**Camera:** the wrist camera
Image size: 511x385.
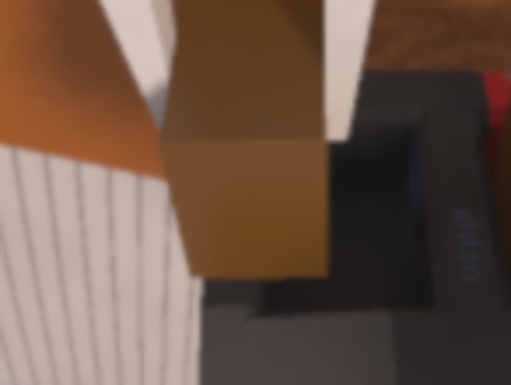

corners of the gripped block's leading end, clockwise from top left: [206, 122], [327, 120], [326, 278], [190, 279]
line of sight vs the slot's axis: 38°
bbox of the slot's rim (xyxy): [258, 115, 437, 307]
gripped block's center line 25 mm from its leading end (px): [250, 78]
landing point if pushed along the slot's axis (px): [263, 202]
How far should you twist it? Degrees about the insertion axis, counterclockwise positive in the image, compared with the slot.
+2
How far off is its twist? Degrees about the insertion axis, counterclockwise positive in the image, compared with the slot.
-2
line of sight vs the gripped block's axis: 39°
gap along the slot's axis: 2.0 mm
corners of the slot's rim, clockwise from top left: [259, 118], [415, 115], [437, 302], [258, 307]
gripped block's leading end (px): [262, 194]
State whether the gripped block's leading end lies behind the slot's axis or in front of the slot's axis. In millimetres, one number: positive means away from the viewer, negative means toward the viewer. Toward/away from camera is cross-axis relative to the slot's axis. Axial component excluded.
0.6
